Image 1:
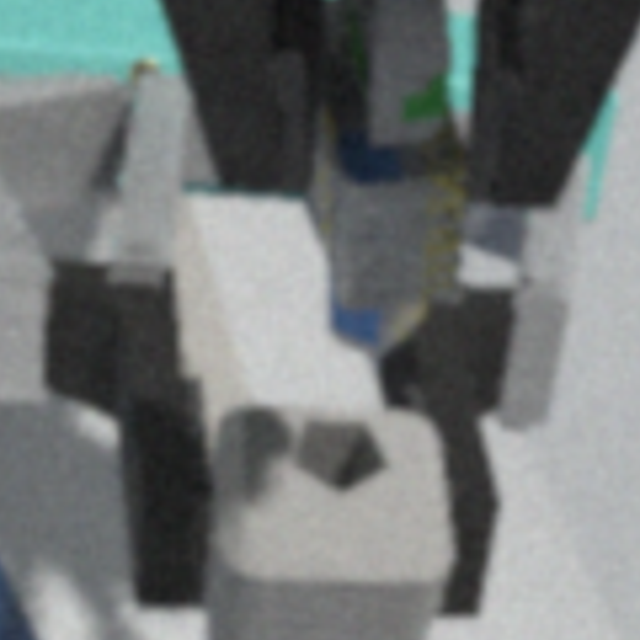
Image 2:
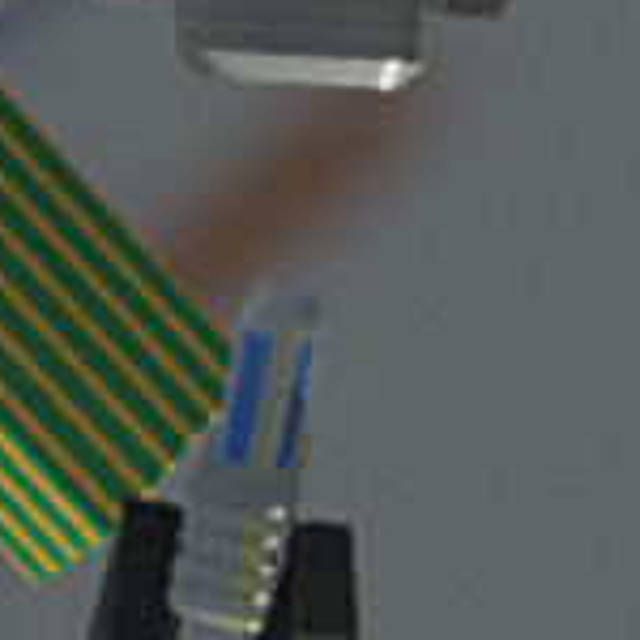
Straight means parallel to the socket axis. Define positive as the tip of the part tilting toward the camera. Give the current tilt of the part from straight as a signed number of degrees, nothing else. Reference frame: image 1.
-11
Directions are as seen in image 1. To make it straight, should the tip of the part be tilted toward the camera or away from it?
The tip should be tilted 11° toward the camera.
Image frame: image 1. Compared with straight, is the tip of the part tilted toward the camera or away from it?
The tip is tilted 11° away from the camera.
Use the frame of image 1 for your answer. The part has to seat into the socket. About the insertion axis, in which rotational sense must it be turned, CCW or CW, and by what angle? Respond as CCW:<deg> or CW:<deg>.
CW:8
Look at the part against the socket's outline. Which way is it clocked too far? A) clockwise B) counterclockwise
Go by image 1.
B
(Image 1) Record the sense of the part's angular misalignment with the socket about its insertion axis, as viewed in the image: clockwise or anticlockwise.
anticlockwise
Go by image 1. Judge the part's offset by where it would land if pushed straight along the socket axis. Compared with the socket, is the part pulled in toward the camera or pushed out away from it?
Pulled in
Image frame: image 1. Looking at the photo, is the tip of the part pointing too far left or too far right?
It's pointing too far right.
